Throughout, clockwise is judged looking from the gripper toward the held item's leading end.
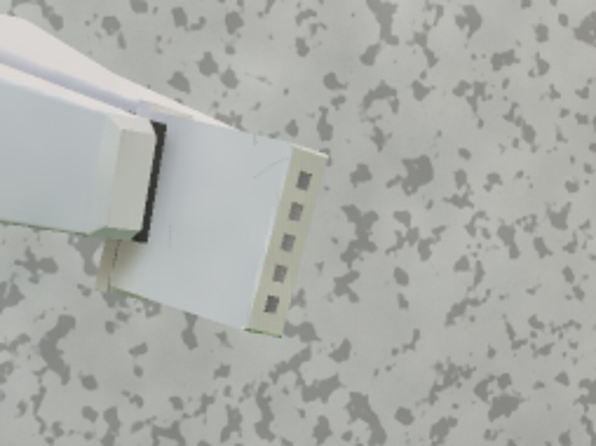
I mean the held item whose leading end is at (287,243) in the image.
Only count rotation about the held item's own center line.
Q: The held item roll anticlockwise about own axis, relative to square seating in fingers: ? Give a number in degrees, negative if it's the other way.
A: 5.6
